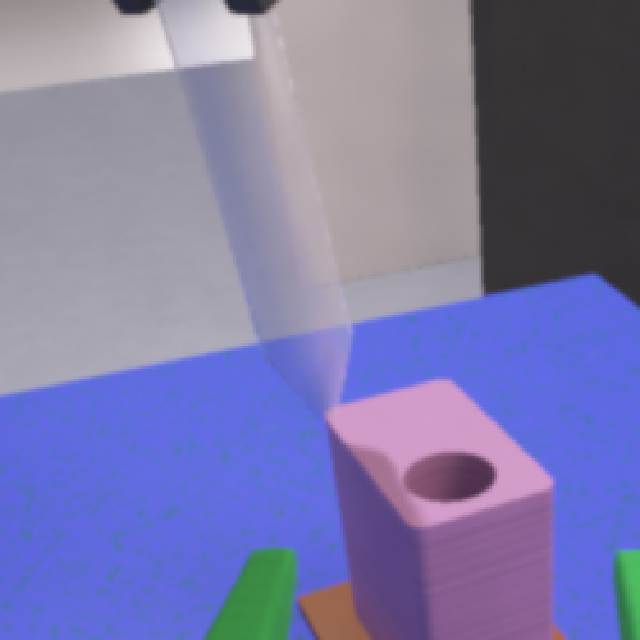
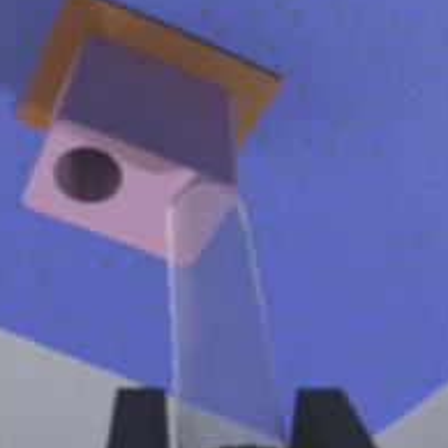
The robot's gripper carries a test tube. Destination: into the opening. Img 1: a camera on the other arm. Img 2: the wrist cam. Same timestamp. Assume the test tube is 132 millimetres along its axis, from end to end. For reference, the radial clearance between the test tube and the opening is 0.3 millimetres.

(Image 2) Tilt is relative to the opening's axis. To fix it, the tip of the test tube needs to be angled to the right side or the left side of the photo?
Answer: It needs to be angled to the right side.

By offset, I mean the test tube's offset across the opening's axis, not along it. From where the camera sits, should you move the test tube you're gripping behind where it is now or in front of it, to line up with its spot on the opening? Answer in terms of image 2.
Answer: Behind

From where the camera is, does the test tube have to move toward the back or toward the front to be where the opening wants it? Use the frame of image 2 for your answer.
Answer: back

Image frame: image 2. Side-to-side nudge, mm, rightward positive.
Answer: -38.3 mm

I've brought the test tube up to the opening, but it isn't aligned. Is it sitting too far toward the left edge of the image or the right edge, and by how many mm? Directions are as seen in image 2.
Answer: The right edge, 38.3 mm

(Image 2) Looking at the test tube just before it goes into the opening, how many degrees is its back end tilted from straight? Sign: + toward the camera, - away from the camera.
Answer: +5°

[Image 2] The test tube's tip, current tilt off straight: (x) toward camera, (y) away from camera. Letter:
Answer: y

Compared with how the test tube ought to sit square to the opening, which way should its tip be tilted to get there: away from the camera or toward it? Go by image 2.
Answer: Toward it
